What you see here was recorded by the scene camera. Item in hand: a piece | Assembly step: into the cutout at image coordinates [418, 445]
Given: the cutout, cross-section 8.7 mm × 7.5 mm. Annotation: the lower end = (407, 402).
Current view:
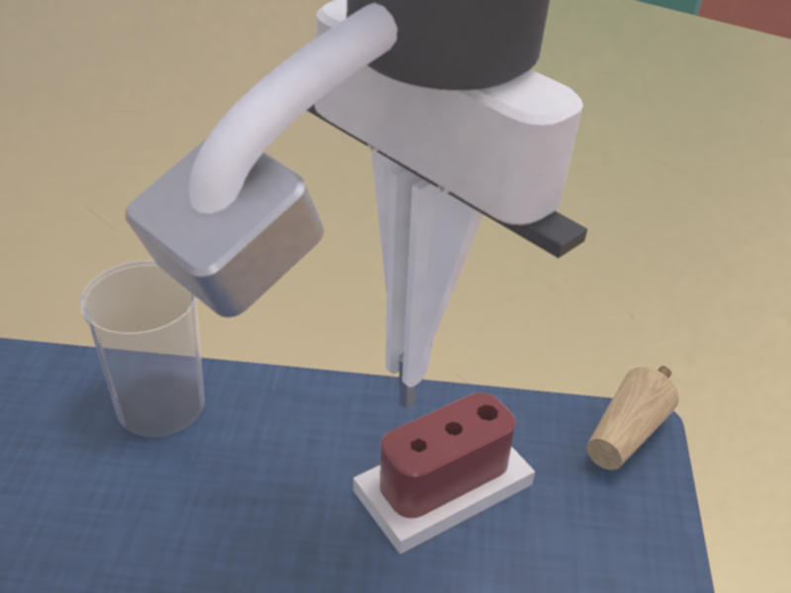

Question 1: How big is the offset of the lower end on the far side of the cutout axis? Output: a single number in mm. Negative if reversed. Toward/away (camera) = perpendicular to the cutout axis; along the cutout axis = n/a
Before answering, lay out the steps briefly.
Lower end at (407, 402), cutout at (418, 445)
Gap along the axis ≈ 33.1 mm
Pushed straight in, it lands at (404, 451)
Its miss has a component of 7.2 px towards the camera
Scale that way ≈ 1.64 px/mm
Offset = 7.2 / 1.64 = 4.4 mm
Final answer: -4.4
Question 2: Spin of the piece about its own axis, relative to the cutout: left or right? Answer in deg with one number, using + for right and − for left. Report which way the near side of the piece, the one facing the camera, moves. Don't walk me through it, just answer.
-7
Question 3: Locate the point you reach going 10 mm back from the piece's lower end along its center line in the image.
(407, 386)
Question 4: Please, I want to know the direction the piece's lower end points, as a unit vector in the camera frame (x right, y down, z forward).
[0.02, 0.76, 0.65]
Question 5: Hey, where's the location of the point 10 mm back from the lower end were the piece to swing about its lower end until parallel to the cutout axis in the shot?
(408, 386)
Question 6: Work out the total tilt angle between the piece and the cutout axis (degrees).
3°
